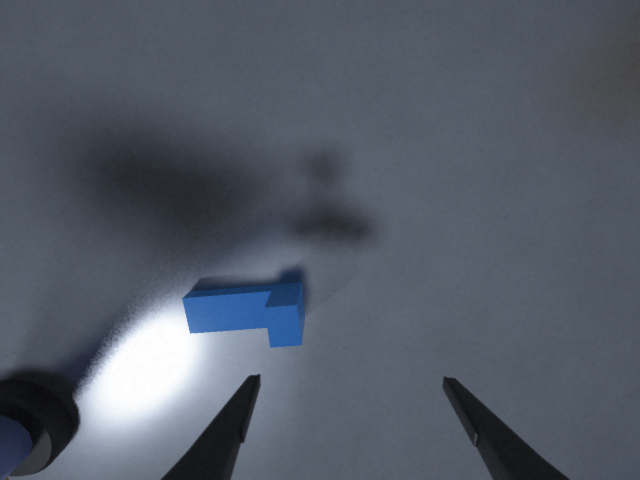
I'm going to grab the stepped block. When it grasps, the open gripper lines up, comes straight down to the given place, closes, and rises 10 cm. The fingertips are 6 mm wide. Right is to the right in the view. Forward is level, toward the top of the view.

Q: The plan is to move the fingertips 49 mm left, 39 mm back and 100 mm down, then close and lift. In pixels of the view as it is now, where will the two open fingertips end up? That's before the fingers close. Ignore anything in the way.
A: (227, 333) and (326, 334)

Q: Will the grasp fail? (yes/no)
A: yes

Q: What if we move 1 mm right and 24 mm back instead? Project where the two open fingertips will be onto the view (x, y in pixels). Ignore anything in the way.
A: (265, 425) and (439, 427)

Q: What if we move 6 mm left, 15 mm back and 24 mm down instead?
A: (260, 372) and (410, 374)

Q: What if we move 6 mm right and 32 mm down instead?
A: (283, 337) and (430, 339)

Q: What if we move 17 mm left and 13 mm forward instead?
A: (217, 351) and (403, 354)
